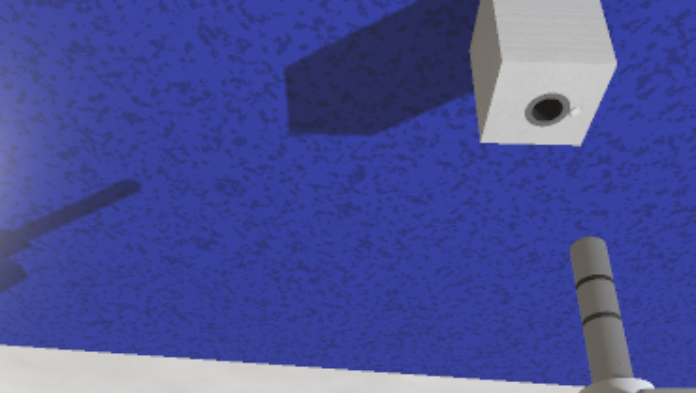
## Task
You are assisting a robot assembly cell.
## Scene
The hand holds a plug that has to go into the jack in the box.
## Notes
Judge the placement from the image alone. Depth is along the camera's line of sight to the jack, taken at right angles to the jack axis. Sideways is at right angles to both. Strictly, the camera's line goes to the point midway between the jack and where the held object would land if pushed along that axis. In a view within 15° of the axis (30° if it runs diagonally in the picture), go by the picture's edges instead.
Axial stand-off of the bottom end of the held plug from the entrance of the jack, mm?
40 mm
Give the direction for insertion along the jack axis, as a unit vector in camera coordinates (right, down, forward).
[0.00, -0.87, 0.49]
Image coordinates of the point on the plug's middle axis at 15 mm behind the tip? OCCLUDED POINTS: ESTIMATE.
(600, 313)
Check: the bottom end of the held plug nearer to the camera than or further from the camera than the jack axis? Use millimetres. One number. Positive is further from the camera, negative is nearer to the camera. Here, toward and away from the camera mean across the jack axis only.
-6
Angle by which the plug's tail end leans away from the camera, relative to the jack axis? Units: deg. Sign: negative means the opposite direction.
-2
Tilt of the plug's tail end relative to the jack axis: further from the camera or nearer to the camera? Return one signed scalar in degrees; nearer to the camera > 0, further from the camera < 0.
2
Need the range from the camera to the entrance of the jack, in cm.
16.0 cm
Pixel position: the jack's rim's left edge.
(531, 114)
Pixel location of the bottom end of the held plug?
(586, 243)
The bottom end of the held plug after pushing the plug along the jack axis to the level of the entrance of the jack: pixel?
(555, 88)
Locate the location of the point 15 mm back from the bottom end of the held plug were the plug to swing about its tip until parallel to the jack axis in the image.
(601, 315)
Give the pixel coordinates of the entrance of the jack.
(547, 110)
